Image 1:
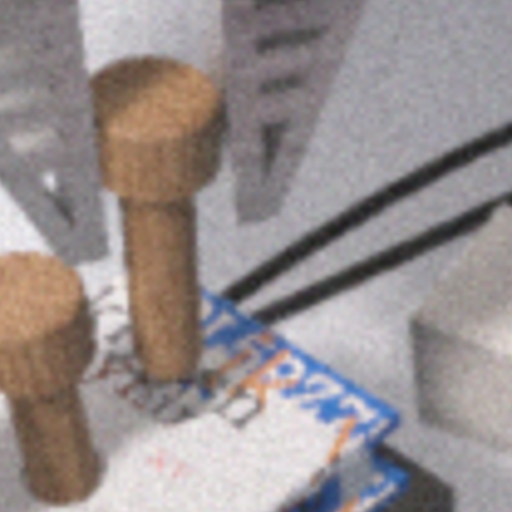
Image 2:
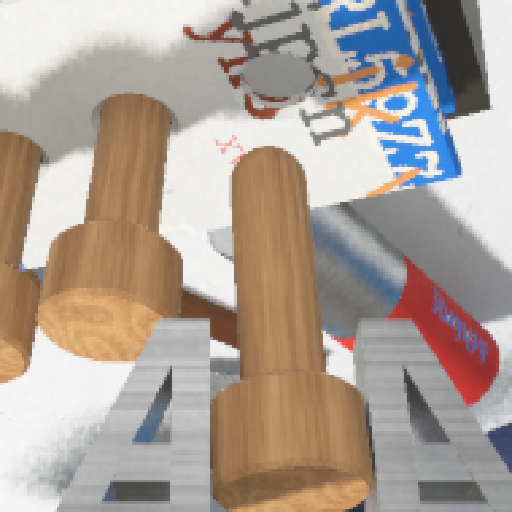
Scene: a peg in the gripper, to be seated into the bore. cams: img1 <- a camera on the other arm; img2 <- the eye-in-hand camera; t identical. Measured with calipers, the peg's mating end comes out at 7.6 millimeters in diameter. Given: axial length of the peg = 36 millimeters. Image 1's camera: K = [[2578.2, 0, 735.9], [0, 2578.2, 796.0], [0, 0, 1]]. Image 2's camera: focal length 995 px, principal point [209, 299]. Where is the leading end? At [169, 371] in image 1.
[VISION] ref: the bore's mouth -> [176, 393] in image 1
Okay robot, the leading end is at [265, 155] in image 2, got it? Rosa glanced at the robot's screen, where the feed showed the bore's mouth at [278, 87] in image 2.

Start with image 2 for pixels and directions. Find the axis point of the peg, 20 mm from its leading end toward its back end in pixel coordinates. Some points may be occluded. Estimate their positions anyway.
[279, 325]

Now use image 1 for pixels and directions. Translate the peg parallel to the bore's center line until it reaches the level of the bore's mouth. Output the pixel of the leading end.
[178, 414]

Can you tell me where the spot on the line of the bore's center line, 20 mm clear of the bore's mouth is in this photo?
[148, 255]

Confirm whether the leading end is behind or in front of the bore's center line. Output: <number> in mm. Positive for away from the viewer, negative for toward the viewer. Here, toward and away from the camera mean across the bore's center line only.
-3.3

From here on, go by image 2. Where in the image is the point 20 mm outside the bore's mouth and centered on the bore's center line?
[272, 246]

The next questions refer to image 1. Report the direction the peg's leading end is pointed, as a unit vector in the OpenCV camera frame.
[-0.11, 0.62, 0.77]

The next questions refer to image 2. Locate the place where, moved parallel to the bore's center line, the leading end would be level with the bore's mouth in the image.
[267, 108]

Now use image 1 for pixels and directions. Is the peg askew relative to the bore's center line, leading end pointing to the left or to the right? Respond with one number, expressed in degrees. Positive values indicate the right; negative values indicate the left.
-5

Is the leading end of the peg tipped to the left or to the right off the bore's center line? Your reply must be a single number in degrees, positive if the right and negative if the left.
-5

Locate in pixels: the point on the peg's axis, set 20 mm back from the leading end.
[158, 224]

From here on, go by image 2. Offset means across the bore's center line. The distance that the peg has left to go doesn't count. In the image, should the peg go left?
No
